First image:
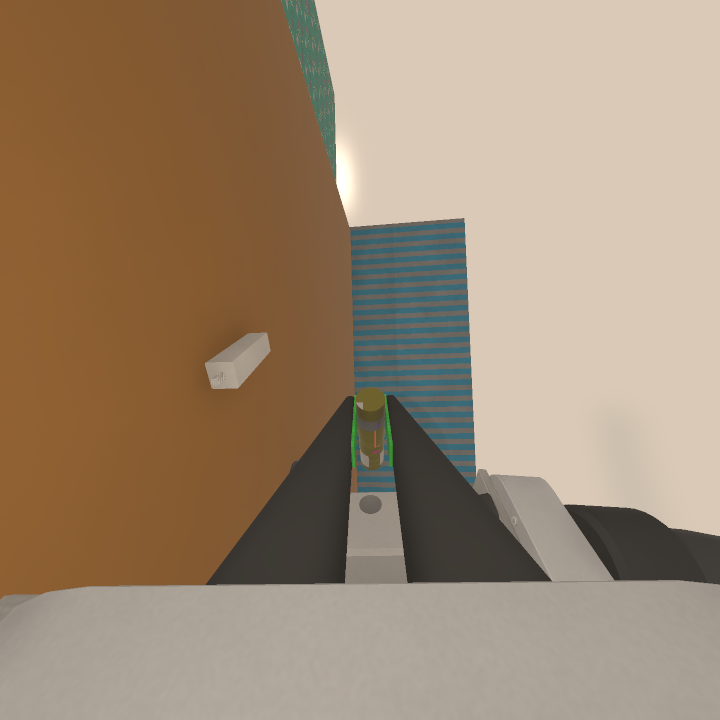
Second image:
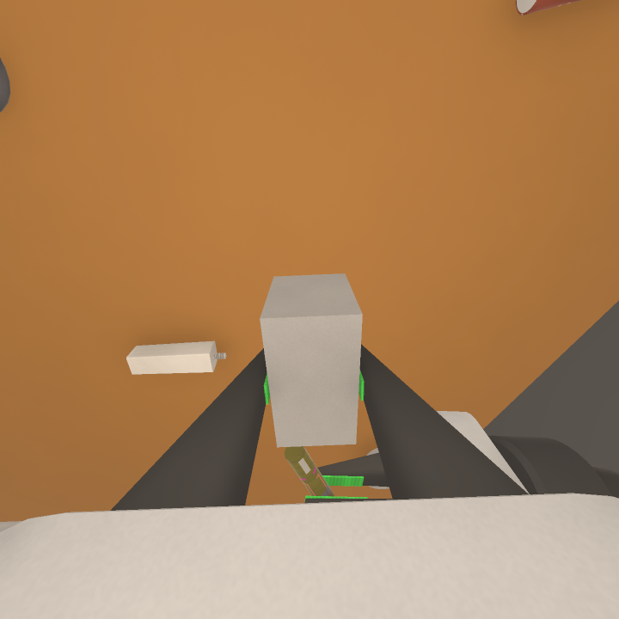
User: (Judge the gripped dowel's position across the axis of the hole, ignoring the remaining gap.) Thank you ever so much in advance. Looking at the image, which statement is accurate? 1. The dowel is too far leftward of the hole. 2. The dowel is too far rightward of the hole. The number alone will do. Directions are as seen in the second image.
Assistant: 1
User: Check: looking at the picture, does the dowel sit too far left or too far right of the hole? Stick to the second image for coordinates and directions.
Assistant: Too far left
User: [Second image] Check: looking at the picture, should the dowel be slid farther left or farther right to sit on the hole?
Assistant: Farther right
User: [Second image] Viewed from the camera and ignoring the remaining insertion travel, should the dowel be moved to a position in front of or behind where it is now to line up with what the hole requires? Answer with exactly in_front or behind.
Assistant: behind
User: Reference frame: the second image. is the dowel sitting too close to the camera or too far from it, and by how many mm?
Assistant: too close to the camera, 1.1 mm
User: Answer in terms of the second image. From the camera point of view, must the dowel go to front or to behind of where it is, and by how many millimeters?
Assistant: To behind, 1.1 mm
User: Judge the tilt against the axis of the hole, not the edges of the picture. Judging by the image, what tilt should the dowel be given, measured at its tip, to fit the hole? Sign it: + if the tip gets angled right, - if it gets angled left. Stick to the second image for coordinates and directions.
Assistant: 21°
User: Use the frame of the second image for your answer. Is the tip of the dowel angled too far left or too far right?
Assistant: Too far left
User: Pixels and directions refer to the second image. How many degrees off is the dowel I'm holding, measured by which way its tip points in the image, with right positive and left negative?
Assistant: -21°
